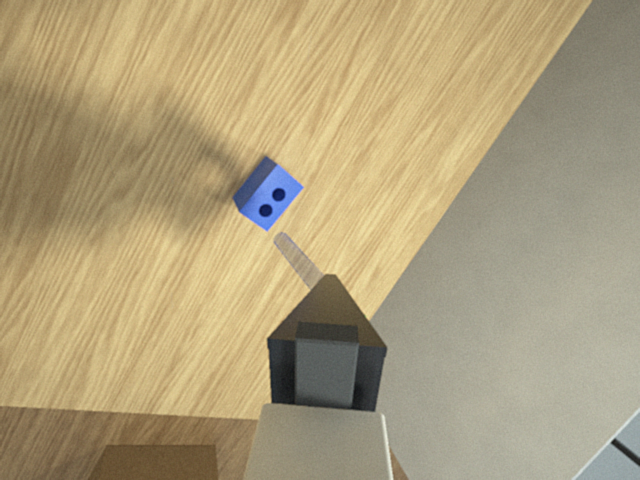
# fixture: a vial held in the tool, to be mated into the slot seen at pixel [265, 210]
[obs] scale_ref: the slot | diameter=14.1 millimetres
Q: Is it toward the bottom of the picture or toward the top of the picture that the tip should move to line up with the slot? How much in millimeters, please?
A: 10.7 mm down
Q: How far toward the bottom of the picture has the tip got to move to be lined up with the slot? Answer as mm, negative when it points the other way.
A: 10.7
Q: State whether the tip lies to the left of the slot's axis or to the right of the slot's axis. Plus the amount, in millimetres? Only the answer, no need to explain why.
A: 9.5 mm left
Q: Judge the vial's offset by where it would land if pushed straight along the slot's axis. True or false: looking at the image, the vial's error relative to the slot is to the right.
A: False
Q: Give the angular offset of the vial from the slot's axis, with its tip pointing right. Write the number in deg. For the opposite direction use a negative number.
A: -3
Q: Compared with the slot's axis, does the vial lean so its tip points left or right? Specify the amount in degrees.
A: 3 degrees left
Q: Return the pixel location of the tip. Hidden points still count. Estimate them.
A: x=280, y=238
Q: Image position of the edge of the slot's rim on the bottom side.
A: x=266, y=217
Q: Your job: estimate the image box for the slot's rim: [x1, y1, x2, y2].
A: [258, 203, 272, 217]
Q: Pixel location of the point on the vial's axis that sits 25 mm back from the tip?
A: x=293, y=253
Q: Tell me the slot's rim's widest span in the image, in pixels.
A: 14
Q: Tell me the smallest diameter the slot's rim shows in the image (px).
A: 13
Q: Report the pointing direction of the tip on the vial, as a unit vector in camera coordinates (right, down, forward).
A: [-0.44, -0.39, 0.81]
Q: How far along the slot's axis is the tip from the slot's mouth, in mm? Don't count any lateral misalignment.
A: Unclear at this size: probably 83 to 113 mm. A closer look would settle it.
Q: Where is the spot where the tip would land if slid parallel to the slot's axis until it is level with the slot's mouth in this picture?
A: x=255, y=201
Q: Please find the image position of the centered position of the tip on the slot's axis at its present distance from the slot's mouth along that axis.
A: x=293, y=249
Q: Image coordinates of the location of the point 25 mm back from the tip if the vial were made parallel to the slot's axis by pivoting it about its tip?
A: x=290, y=254
